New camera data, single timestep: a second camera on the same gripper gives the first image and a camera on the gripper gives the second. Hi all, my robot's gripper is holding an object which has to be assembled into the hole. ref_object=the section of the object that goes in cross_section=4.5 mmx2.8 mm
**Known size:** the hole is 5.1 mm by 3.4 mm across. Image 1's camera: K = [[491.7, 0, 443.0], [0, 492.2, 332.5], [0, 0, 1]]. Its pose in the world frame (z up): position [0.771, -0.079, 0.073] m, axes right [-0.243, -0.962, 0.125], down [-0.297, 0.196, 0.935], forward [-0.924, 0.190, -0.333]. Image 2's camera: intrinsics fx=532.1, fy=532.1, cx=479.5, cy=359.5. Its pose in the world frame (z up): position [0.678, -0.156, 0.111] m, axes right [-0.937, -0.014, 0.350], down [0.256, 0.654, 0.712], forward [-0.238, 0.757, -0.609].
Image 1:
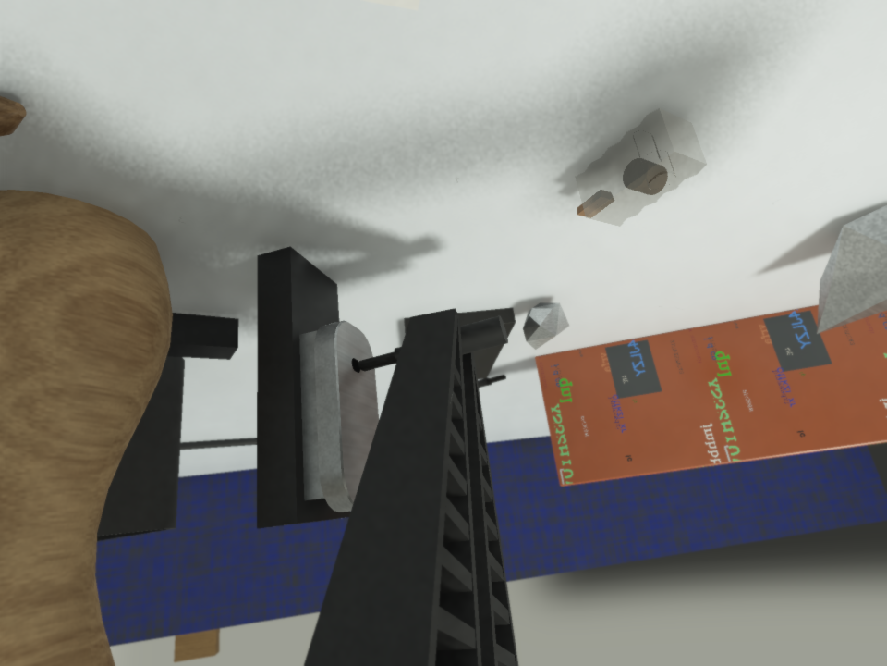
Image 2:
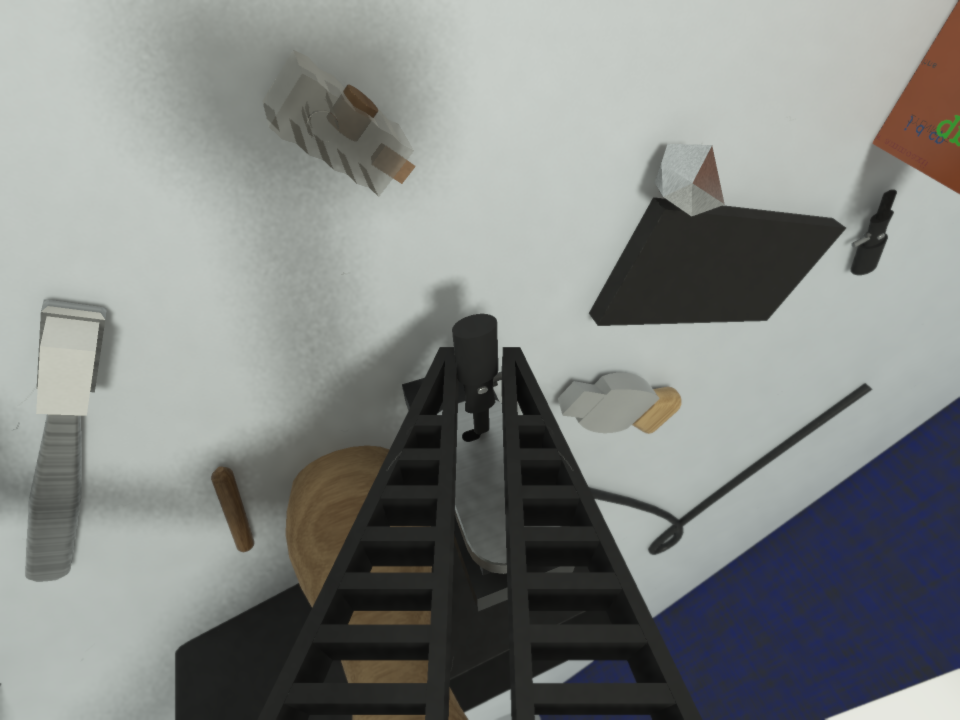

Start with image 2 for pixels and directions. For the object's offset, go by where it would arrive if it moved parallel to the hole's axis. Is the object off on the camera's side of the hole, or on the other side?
the other side

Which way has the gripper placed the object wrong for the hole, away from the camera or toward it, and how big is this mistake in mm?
Away from the camera, 1.7 mm.

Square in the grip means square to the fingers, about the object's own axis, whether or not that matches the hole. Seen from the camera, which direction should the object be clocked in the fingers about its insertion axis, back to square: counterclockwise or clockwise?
clockwise

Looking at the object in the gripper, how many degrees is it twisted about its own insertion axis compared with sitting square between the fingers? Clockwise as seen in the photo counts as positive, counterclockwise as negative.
-23°

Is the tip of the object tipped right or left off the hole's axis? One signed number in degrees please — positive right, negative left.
1

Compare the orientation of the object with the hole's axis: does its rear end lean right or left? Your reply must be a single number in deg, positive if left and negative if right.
1

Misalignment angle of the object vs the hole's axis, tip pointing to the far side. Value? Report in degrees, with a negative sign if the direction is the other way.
-2

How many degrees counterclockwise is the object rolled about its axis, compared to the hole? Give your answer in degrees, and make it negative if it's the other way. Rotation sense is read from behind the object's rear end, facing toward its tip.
3
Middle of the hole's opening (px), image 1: [356, 365]
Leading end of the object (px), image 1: [362, 366]
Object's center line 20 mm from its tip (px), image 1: [429, 348]
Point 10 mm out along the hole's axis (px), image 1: [390, 358]
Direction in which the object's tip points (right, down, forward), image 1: [-0.94, 0.25, 0.22]
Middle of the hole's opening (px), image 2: [471, 435]
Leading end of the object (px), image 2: [482, 429]
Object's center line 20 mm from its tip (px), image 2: [478, 384]
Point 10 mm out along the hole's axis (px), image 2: [470, 415]
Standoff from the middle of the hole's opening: 0.2 mm
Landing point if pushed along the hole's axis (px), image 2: [482, 429]
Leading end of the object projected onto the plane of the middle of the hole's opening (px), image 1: [361, 366]
